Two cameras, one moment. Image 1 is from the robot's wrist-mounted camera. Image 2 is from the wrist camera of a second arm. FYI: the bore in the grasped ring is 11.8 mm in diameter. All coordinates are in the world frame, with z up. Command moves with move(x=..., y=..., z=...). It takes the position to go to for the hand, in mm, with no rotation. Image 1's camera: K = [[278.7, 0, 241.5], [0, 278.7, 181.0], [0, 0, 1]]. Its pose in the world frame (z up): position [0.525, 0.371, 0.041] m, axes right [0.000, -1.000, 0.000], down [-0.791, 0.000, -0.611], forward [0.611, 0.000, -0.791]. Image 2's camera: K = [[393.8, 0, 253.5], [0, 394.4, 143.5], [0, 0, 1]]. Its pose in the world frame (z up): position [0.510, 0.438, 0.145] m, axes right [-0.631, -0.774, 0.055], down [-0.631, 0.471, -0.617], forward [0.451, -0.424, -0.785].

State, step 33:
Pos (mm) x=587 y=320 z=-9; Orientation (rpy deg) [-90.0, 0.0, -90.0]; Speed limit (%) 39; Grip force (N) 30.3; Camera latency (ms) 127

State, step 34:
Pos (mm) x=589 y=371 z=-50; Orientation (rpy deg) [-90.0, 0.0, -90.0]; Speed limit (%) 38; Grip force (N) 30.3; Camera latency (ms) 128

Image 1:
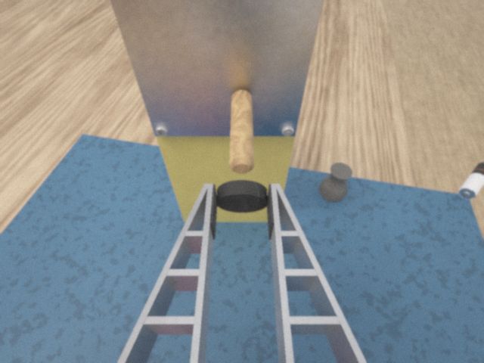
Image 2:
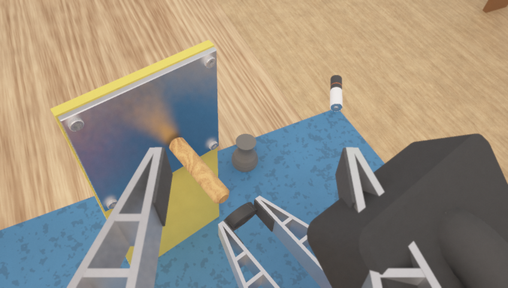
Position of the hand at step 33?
x=587 y=320 z=-9

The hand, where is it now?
x=589 y=371 z=-50

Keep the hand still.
move(x=589, y=371, z=-50)

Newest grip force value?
30.3 N
